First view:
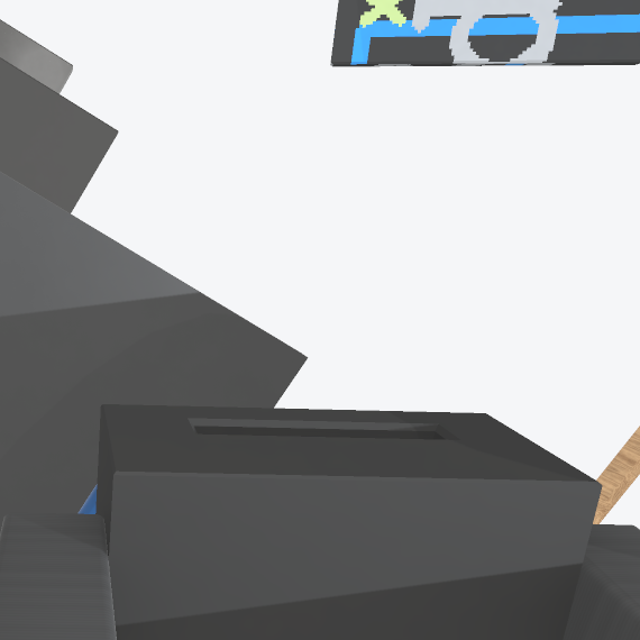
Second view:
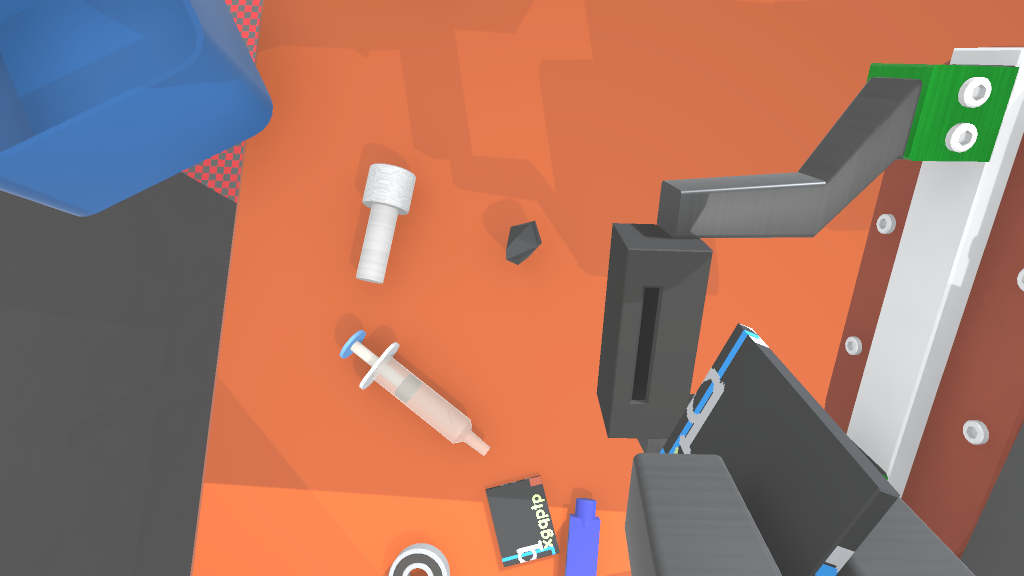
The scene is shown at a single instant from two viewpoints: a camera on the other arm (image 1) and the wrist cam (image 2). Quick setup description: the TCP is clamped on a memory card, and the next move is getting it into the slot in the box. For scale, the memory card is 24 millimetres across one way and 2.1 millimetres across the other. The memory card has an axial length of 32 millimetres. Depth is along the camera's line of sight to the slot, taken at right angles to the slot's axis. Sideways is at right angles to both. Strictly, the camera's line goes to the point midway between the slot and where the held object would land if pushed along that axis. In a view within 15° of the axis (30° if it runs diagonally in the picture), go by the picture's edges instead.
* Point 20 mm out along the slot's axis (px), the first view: (348, 226)
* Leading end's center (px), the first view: (476, 64)
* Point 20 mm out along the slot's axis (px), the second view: (671, 402)
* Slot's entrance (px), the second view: (645, 347)
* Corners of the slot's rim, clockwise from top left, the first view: (194, 420), (435, 426), (451, 437), (200, 431)
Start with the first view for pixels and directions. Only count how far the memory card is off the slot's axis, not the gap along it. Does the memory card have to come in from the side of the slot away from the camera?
Yes
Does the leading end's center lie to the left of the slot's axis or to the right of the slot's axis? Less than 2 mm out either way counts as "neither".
Right
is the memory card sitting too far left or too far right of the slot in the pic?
too far right
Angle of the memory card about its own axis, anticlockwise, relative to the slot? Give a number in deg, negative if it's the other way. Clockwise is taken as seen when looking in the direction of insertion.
-21
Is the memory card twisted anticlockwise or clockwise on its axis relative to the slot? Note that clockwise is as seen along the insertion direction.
Clockwise
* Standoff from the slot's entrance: 34.4 mm
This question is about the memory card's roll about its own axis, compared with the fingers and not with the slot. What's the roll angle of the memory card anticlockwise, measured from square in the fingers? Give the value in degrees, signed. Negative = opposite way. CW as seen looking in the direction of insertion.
-21
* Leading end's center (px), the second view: (699, 398)
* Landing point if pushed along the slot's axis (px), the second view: (646, 301)
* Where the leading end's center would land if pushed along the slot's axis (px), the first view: (412, 427)
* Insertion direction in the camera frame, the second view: [0.00, -0.36, 0.93]
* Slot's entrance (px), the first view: (320, 428)
